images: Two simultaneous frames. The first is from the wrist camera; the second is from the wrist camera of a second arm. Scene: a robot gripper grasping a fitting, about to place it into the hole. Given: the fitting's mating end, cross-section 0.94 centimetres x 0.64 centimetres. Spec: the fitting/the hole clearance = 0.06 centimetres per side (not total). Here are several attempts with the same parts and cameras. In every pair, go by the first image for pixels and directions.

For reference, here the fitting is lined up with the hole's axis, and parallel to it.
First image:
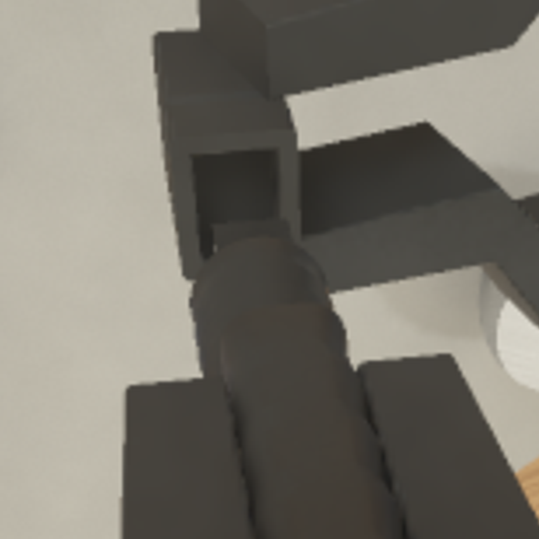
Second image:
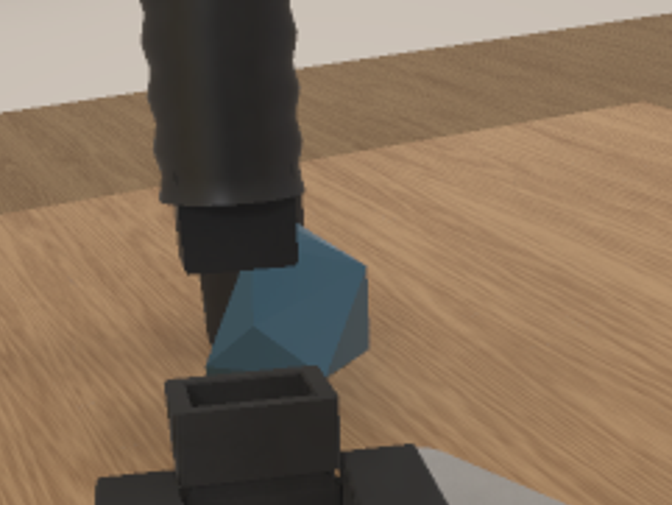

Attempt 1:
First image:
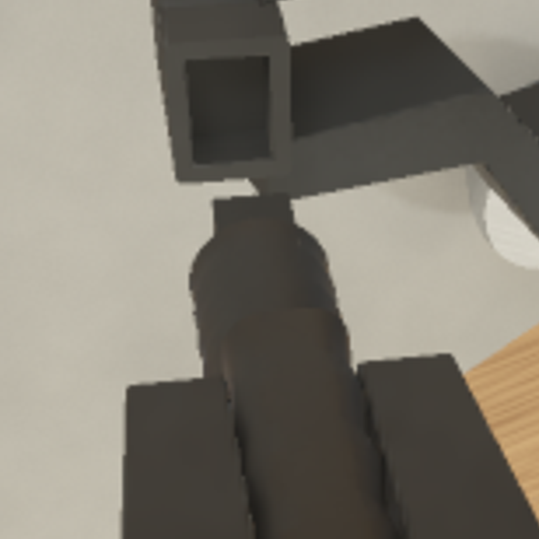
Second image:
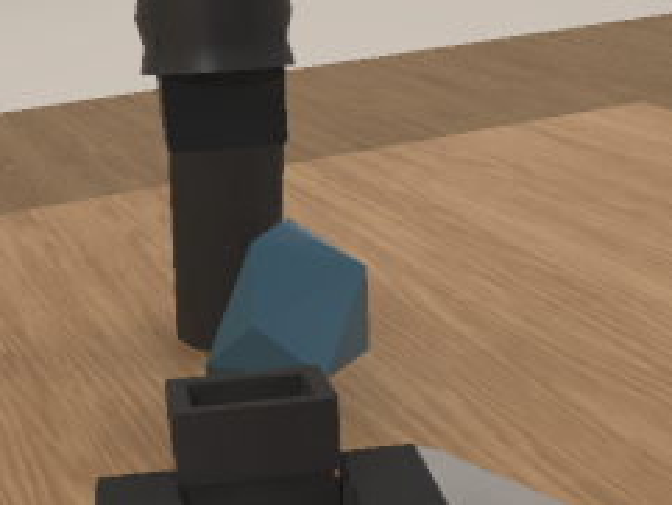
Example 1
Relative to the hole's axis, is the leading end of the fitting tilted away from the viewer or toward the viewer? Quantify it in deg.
0 degrees
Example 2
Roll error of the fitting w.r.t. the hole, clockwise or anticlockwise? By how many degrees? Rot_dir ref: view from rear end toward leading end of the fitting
0 degrees
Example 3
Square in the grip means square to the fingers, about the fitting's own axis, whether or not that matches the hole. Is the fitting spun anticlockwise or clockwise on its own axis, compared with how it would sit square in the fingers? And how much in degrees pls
0 degrees
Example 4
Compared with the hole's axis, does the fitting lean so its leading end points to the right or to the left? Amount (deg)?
0 degrees

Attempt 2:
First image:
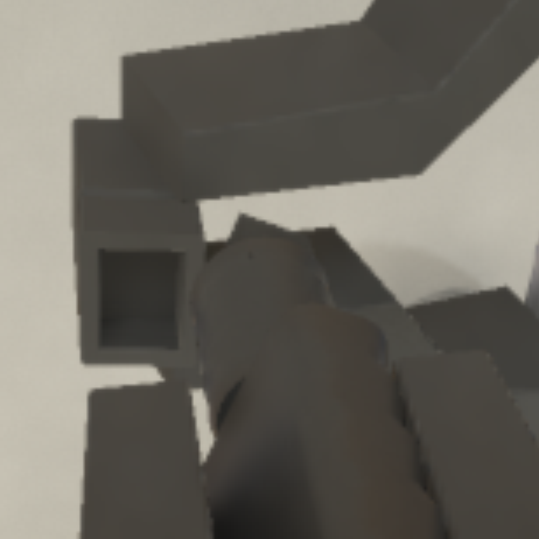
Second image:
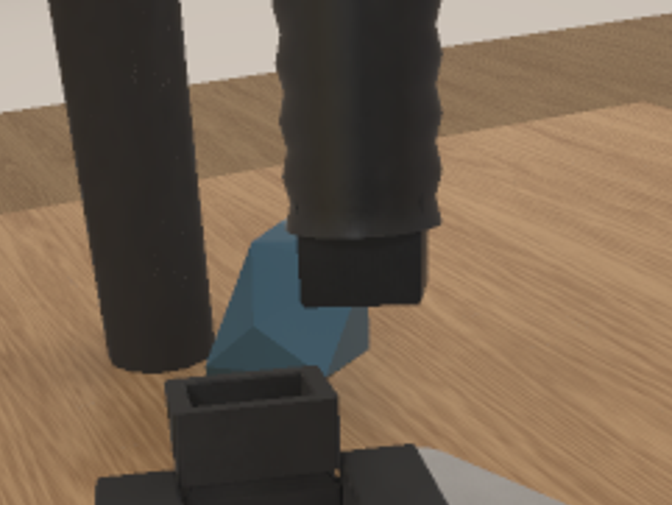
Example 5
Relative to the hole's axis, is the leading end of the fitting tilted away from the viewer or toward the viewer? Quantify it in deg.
0 degrees
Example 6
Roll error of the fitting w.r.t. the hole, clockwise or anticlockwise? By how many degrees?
clockwise, 19 degrees
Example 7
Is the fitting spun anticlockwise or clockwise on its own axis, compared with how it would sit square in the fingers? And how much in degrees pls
clockwise, 26 degrees
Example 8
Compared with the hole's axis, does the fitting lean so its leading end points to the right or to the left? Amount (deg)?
0 degrees

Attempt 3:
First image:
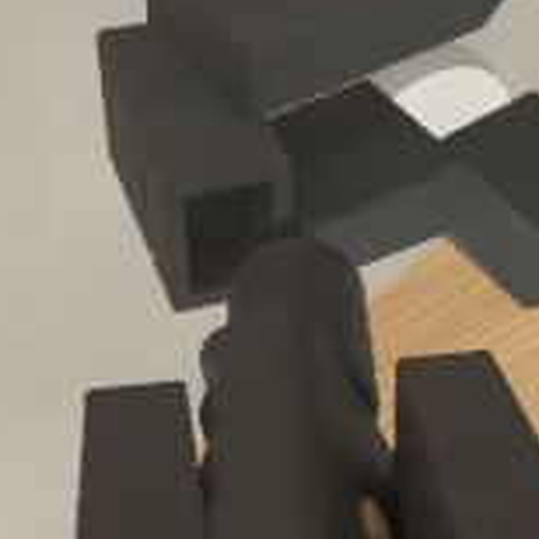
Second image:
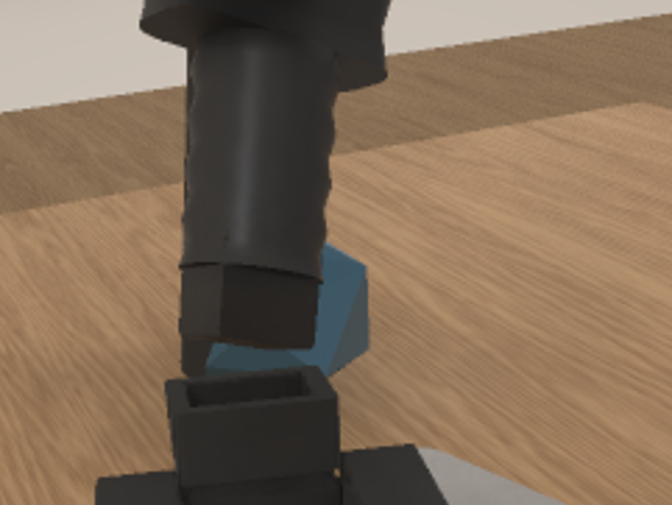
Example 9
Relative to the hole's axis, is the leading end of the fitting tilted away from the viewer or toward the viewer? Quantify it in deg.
away, 16 degrees
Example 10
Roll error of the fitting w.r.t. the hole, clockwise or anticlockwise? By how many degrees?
anticlockwise, 27 degrees
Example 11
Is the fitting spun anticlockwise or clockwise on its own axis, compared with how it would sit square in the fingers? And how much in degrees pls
anticlockwise, 26 degrees
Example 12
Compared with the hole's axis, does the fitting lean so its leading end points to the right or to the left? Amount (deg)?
right, 12 degrees

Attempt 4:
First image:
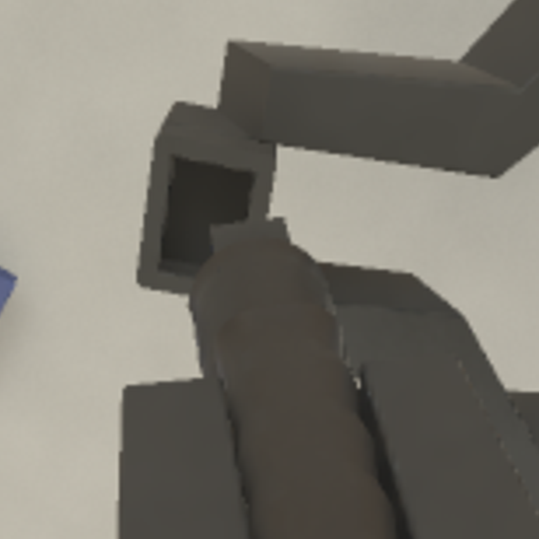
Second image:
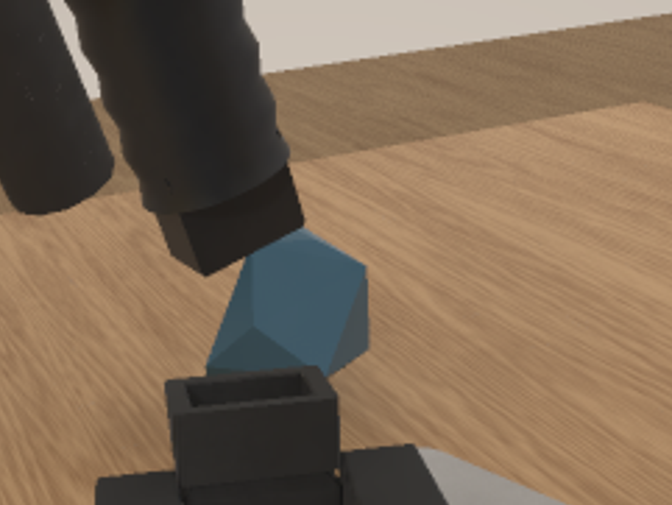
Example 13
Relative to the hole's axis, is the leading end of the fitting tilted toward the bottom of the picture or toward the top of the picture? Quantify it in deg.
up, 18 degrees
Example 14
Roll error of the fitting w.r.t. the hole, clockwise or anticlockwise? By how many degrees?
anticlockwise, 17 degrees
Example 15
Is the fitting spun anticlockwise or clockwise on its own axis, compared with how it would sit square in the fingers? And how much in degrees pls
anticlockwise, 3 degrees
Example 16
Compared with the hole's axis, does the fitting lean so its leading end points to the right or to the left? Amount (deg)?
left, 7 degrees
